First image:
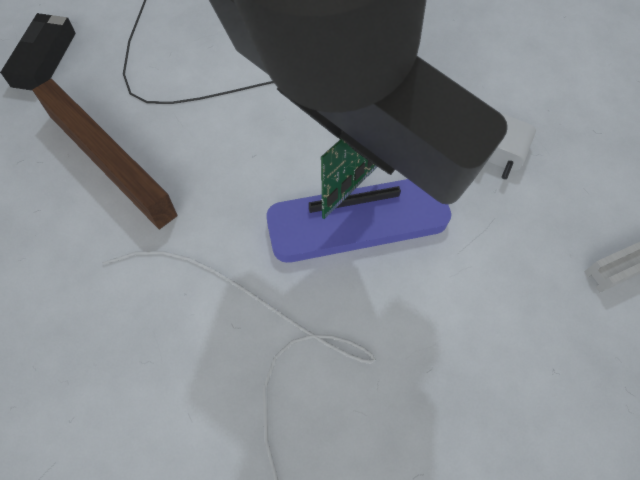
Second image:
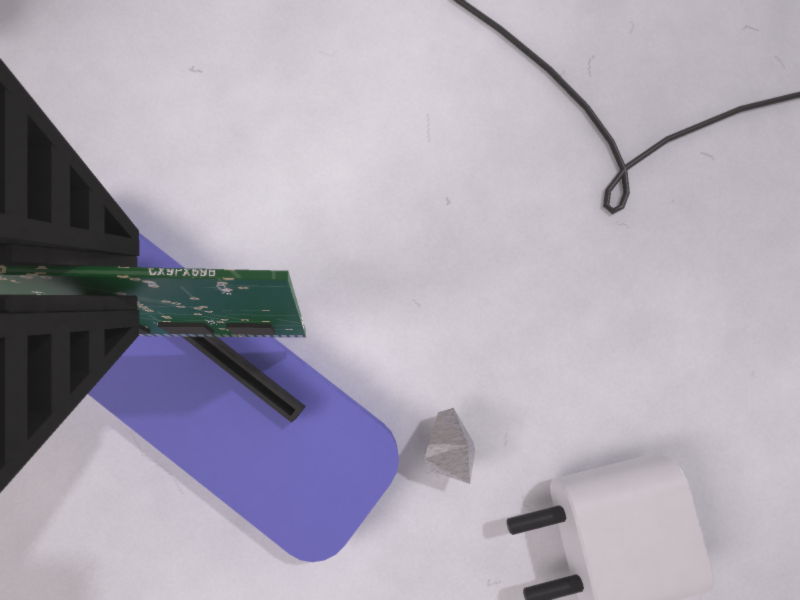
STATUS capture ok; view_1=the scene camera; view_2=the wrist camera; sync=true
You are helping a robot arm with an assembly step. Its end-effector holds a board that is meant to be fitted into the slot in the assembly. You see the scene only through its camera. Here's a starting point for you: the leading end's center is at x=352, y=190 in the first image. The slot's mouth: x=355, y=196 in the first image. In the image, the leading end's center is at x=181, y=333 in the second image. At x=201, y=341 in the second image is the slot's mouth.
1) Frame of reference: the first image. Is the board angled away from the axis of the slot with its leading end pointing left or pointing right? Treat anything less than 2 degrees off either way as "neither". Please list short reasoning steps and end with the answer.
Leading end at x=352, y=190
30 mm back along its center line: x=353, y=158
If it were straight, that would be at x=356, y=163
The difference has a component of 3.3 px left
At about 1.63 px/mm, that's 3.3 / 1.63 = 2.0 mm
Its back end leans asin(2.0 / 30) = 4° that way, so its leading end points right
Answer: right

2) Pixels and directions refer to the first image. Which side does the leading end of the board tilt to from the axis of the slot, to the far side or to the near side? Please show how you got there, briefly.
If it were straight, the board would be seen about 33° from end-on
It's seen about 41° from end-on
Its back end leans 41 - 33 = 8° to the far side, so its leading end points to the near side
Answer: near side

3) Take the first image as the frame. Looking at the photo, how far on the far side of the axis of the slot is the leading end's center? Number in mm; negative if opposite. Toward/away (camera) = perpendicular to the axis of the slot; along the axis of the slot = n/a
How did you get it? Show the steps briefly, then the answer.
The first image: leading end at x=352, y=190, slot at x=355, y=196
The second image: leading end at x=181, y=333, slot at x=201, y=341
Let g be the gap along the axis, d the offset away from the first image's camera, and s the offset to the right in the first image
s ≈ -2.5 mm
In the first image it looks 3.6 mm out along the axis: 0.54 g + 0.84 d + 0.01 s = 3.6
In the second image it looks 4.9 mm out along the axis: 0.31 g - 0.78 d - 0.54 s = 4.9
Solving: g = 8.5 mm, d = -1.2 mm
Answer: -1.2

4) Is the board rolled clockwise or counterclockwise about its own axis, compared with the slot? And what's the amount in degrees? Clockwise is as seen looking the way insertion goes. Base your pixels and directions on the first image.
38 degrees counterclockwise
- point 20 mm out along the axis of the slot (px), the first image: x=357, y=180
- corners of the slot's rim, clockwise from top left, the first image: x=311, y=203, x=397, y=187, x=398, y=190, x=311, y=205
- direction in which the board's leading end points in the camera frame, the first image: [0.02, 0.58, 0.82]
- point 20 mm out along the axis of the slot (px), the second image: x=171, y=338
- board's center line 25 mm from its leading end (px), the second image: x=146, y=313
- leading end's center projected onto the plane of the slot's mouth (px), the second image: x=193, y=334
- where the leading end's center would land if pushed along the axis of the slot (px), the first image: x=351, y=197

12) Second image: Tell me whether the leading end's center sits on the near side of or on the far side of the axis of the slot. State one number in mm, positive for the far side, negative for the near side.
2.4

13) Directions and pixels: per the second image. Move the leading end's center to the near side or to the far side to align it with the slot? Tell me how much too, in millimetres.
2.4 mm to the near side
